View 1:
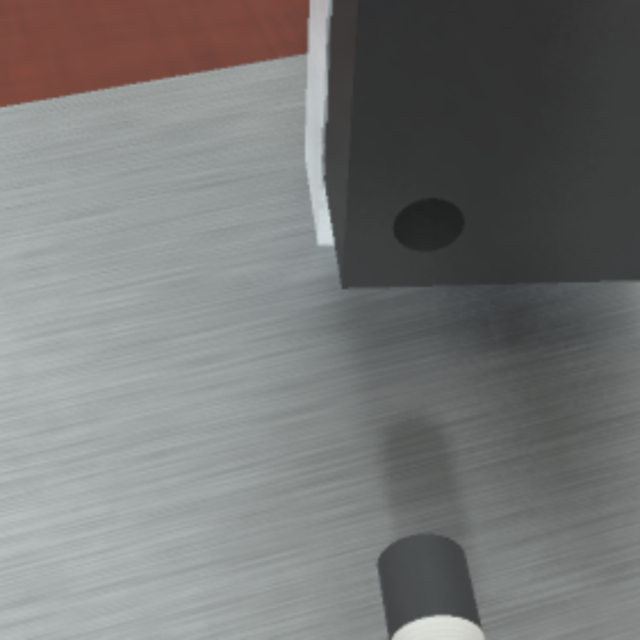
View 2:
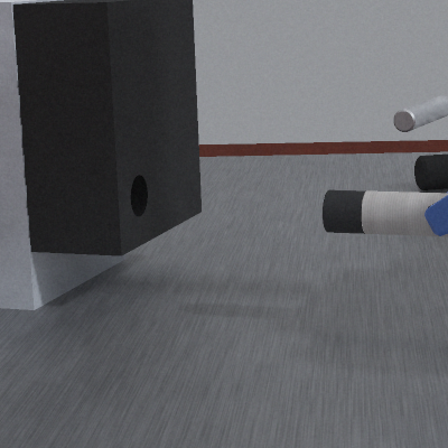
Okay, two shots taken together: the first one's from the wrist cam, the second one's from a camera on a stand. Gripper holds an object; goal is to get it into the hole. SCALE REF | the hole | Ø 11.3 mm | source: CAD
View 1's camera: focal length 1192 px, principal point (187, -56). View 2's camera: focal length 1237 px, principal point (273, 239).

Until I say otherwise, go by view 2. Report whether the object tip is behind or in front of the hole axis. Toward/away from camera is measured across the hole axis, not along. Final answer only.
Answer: In front
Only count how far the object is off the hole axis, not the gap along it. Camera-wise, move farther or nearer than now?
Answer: Farther
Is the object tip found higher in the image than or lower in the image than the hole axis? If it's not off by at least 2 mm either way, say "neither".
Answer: Lower
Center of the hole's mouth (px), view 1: (428, 225)
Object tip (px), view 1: (420, 558)
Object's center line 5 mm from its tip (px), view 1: (428, 599)
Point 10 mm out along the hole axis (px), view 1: (441, 272)
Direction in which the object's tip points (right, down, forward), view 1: [-0.01, -0.50, 0.86]
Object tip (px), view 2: (327, 211)
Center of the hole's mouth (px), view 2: (139, 195)
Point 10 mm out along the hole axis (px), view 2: (173, 196)
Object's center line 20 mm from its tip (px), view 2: (406, 213)
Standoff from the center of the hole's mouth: 55 mm
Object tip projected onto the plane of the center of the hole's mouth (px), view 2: (122, 204)
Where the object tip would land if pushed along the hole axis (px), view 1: (357, 228)
